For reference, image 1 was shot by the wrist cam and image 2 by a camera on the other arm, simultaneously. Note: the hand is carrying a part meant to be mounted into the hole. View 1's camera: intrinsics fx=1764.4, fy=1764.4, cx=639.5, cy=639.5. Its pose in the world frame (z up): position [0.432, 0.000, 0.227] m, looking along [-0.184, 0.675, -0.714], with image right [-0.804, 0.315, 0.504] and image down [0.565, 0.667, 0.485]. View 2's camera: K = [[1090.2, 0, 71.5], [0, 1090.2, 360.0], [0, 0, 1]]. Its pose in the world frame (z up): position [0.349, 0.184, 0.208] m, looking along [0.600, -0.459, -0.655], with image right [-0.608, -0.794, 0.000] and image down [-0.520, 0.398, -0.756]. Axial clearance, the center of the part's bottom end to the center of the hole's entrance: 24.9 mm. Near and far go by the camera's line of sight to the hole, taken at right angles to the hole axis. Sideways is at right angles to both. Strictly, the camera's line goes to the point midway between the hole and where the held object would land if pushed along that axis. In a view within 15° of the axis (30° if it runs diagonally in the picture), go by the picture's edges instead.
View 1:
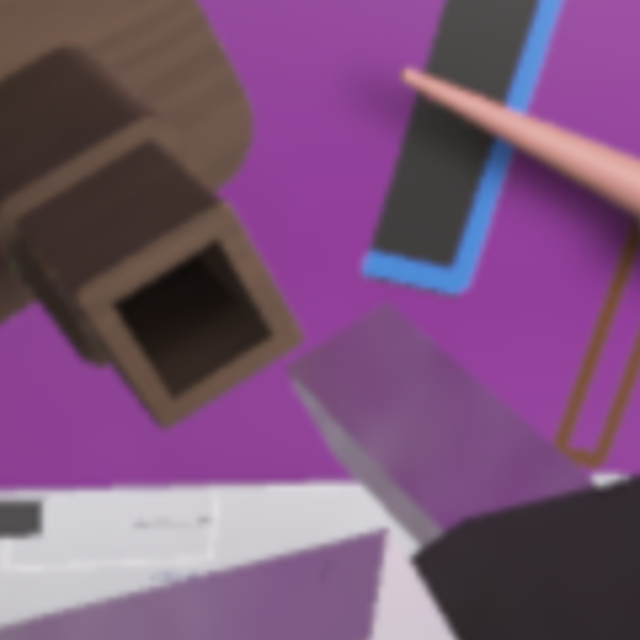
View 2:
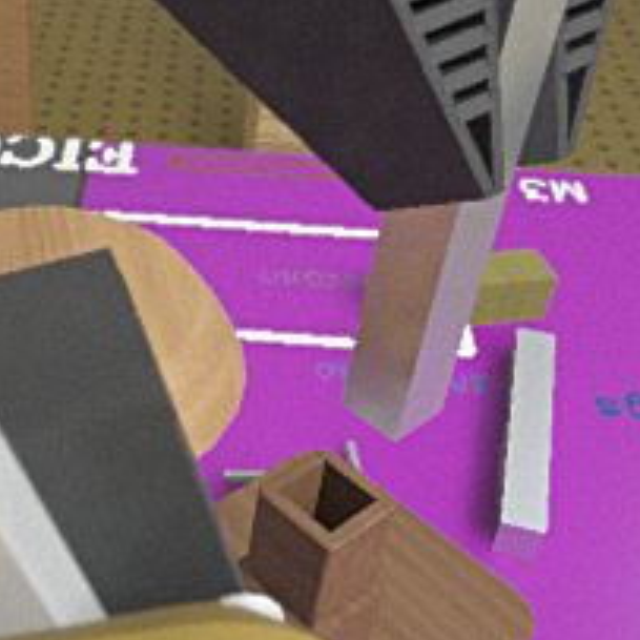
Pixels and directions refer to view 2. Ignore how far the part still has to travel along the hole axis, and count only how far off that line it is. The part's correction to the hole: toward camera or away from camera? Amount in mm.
Away from camera, 3.5 mm.
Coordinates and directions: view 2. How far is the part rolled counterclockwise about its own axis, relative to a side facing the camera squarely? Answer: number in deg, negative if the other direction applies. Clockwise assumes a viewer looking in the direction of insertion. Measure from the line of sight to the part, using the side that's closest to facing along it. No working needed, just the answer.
-30.7
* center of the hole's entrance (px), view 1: (195, 320)
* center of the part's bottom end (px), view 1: (361, 381)
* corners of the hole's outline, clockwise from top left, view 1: (110, 304), (218, 237), (275, 335), (172, 400)
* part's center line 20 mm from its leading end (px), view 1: (465, 482)
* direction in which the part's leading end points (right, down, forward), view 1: [-0.50, -0.49, 0.71]
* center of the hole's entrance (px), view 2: (327, 495)
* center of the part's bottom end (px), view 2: (390, 406)
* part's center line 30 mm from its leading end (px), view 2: (435, 234)
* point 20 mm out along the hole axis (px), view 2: (348, 406)
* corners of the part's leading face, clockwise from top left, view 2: (340, 402), (386, 374), (440, 411), (395, 441)
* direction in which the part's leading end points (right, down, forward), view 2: [0.00, 0.76, 0.65]
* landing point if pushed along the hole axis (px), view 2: (360, 520)
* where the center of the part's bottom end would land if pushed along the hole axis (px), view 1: (257, 279)
